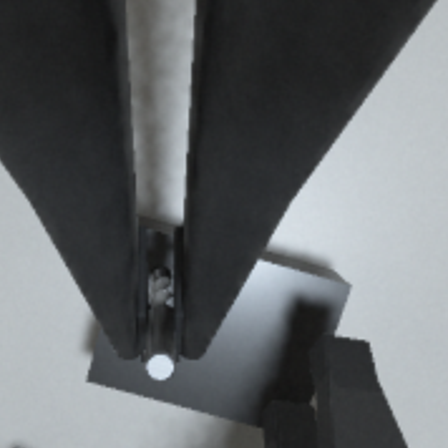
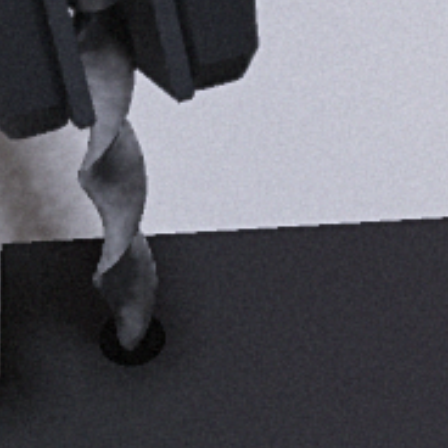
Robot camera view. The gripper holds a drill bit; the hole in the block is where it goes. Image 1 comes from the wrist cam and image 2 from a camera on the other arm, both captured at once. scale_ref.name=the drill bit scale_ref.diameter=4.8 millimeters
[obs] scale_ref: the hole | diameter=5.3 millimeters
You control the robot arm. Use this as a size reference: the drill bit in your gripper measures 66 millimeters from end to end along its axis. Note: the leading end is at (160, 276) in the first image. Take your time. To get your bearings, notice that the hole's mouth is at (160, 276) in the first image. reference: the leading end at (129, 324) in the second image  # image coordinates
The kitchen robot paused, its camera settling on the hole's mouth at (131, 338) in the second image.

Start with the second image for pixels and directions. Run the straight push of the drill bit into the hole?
Yes. It's lined up and straight, so slide it straight in.
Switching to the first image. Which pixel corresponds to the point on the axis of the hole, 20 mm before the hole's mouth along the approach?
(160, 295)
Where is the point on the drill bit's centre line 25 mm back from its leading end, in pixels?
(160, 302)
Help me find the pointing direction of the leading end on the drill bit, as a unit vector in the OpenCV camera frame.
[0.00, -0.24, 0.97]
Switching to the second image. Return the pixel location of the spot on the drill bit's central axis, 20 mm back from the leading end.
(109, 159)
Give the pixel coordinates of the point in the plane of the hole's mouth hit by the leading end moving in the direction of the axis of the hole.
(131, 336)
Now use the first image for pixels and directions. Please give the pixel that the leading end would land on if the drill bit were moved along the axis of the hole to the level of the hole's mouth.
(160, 275)
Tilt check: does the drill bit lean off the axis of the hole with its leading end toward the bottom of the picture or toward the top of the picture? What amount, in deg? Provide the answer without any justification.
0°
